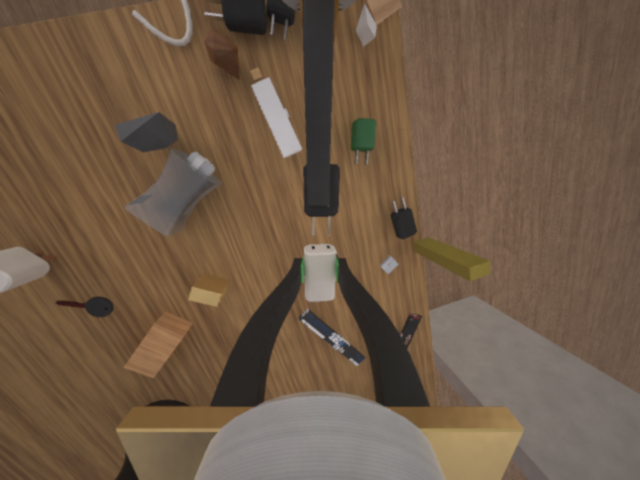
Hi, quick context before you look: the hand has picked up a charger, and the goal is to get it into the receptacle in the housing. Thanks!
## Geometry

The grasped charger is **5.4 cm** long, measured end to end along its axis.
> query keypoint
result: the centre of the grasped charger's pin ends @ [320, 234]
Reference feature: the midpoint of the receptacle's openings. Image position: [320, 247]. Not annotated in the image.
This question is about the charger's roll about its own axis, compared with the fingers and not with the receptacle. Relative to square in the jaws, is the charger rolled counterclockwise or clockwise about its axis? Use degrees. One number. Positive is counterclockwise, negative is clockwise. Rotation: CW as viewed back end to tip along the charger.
+7
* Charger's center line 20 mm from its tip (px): [321, 210]
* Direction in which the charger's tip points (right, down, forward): [0.00, 0.94, 0.35]
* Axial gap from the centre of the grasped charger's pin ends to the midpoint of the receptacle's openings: 11 mm
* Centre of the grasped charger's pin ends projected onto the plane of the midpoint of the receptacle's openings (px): [320, 247]
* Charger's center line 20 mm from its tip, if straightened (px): [321, 210]
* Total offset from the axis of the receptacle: 0 mm
